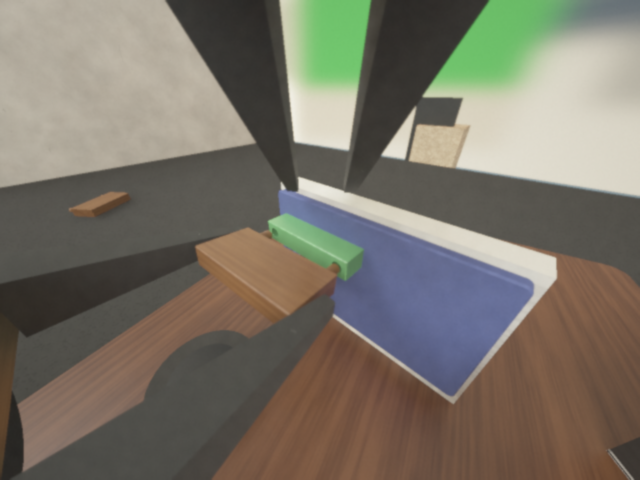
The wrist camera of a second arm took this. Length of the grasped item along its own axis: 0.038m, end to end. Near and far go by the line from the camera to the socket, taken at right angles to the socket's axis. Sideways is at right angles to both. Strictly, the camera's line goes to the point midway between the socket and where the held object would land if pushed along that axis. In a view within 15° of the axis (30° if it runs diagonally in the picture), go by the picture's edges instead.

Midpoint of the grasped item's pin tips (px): (299, 249)
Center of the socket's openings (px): (302, 248)
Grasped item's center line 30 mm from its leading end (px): (252, 275)
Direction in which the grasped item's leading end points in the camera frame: [0.60, -0.34, 0.73]
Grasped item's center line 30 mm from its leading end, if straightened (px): (250, 279)
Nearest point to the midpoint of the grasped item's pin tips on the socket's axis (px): (299, 249)
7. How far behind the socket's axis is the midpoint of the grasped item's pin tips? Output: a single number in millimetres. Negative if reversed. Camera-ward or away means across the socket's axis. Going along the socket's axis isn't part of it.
0
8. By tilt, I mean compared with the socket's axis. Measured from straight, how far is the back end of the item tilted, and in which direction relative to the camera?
7.6°, toward the camera
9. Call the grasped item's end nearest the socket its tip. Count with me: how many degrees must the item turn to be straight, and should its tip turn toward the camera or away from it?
7.6 degrees, toward the camera.
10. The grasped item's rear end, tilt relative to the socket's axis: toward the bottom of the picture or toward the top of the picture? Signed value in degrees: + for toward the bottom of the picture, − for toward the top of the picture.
-1.6
